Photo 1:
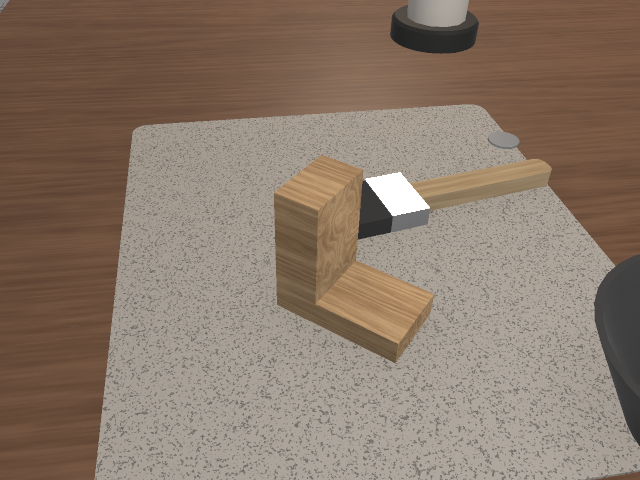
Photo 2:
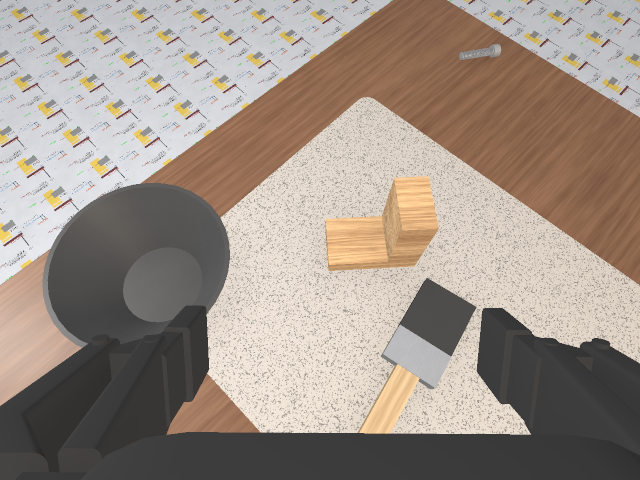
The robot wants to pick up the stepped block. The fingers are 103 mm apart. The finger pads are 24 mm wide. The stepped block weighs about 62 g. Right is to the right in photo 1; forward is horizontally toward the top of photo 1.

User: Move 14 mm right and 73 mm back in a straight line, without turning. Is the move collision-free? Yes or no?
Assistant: Yes
